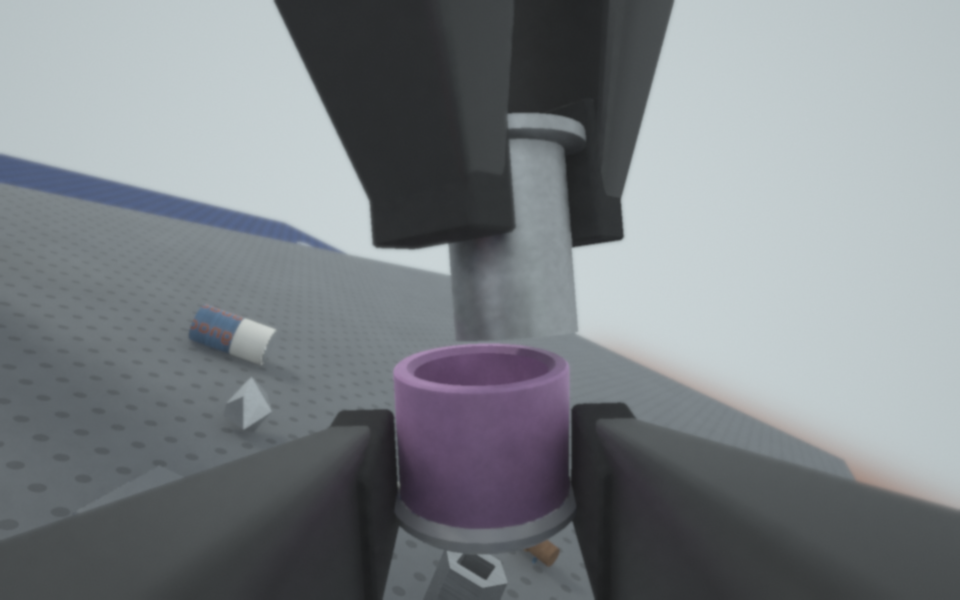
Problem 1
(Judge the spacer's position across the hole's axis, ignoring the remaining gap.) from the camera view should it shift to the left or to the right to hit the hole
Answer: to the left
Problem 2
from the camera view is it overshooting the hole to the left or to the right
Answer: to the right
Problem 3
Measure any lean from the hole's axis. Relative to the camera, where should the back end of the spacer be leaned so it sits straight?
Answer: Toward the camera
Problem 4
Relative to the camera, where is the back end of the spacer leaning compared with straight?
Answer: Away from the camera
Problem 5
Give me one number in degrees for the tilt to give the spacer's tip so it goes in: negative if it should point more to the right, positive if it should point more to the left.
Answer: +3°
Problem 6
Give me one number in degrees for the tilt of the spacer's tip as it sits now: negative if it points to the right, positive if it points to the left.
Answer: -3°
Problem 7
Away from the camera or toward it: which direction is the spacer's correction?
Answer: Toward the camera.
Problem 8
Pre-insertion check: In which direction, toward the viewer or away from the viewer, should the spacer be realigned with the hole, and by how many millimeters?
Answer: Toward the viewer, 1.3 mm
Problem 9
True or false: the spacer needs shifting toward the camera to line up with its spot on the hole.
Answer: True
